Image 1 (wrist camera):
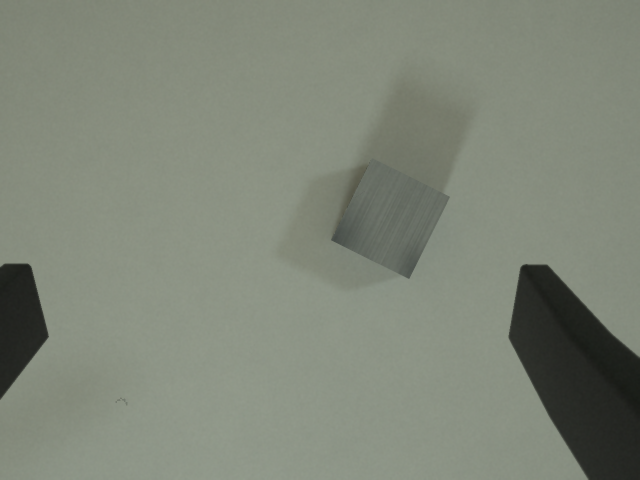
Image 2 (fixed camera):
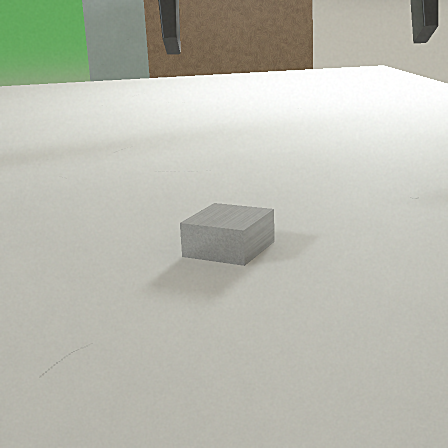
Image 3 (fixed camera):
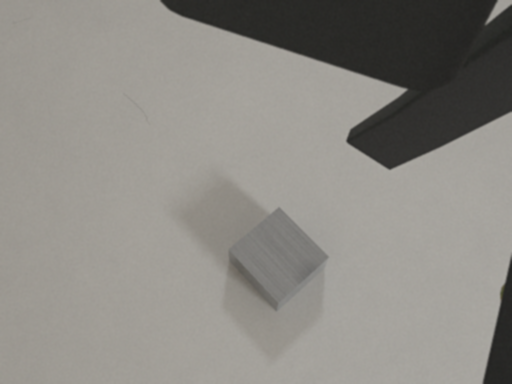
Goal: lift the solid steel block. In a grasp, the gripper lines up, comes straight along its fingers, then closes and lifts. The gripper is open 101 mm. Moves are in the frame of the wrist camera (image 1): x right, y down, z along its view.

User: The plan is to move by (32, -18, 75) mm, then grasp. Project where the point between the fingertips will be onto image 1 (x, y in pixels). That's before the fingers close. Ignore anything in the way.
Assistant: (384, 227)

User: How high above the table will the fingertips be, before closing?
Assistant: 10 mm

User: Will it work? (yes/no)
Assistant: yes
